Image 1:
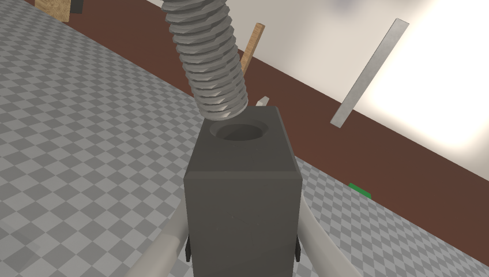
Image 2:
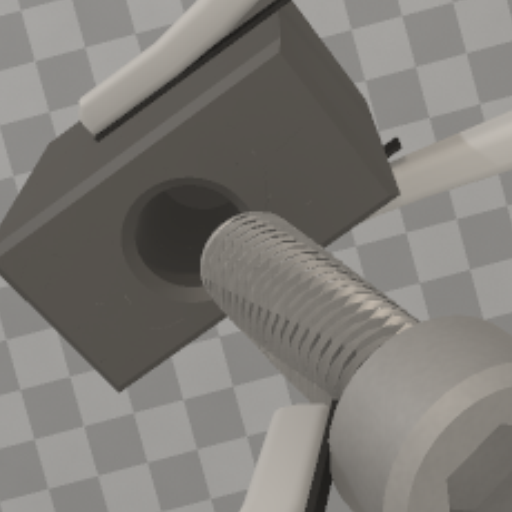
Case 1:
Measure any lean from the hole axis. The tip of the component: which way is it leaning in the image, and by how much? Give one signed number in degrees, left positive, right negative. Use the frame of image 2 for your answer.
21°

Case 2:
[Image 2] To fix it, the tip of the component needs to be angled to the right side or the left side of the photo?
It needs to be angled to the right side.

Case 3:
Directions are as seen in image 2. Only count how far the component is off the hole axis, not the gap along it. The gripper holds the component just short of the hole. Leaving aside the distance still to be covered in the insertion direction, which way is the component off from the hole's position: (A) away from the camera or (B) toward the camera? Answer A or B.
B

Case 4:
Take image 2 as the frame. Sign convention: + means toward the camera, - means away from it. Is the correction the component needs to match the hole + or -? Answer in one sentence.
The correction is -.

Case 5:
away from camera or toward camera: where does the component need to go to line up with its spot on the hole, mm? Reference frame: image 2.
away from camera, 2.1 mm

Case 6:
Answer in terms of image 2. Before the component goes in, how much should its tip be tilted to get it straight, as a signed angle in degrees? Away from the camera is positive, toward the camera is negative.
-5°

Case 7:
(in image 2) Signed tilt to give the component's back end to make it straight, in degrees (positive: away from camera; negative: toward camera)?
+5°

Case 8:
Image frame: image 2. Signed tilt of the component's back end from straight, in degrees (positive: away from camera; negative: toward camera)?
-5°

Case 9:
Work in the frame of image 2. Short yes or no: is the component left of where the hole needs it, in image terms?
No

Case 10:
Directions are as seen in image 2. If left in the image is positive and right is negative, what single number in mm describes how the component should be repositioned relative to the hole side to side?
+8.9 mm

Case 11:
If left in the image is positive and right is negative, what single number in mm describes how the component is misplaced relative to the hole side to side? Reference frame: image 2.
-8.9 mm
